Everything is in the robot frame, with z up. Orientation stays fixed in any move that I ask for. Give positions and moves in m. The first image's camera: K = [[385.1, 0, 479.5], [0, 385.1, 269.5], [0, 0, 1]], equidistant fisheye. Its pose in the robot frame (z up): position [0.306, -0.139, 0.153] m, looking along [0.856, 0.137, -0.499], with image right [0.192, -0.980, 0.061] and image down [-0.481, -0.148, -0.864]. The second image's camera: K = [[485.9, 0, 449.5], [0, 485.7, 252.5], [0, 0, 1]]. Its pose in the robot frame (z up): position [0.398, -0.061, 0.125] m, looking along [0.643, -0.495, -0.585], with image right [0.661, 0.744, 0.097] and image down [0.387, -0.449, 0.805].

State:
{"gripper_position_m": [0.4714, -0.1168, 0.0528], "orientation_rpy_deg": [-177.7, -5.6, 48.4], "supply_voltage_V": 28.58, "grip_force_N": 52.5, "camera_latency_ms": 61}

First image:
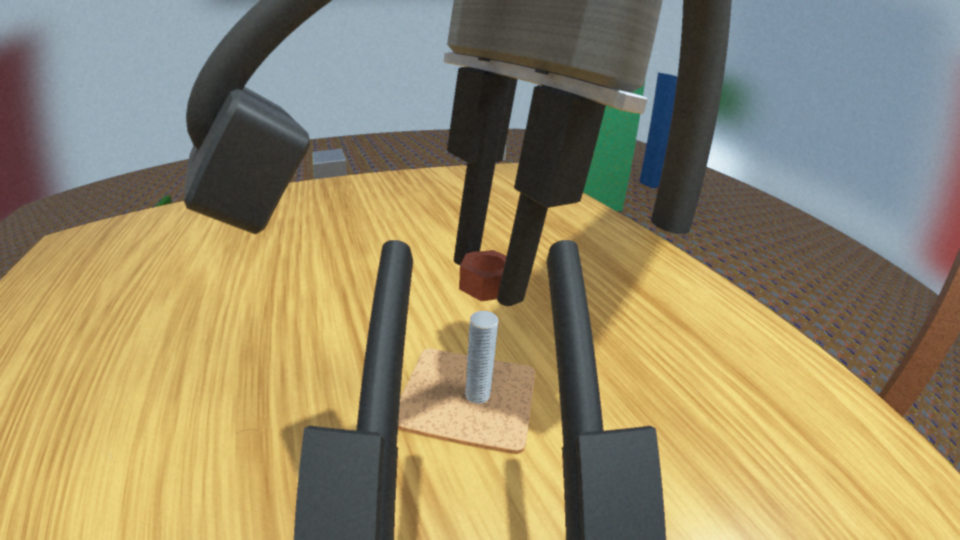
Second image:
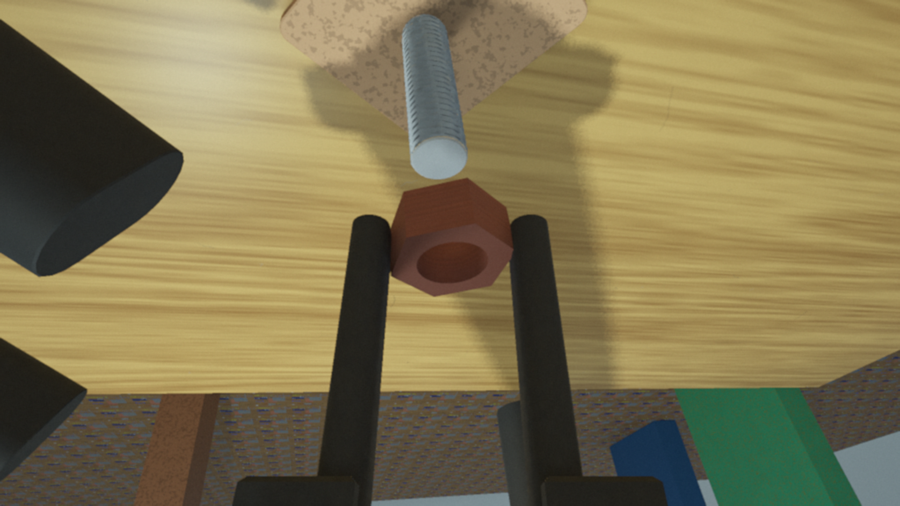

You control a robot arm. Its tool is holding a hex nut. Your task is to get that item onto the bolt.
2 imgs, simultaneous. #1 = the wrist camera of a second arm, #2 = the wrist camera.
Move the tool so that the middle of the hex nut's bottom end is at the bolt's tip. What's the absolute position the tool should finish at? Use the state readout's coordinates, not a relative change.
[0.4715, -0.1169, 0.0319]

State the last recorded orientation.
[-177.7, -5.6, 48.4]

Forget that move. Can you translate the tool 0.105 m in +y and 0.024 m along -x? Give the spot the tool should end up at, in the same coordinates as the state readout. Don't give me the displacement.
[0.4474, -0.0118, 0.0528]
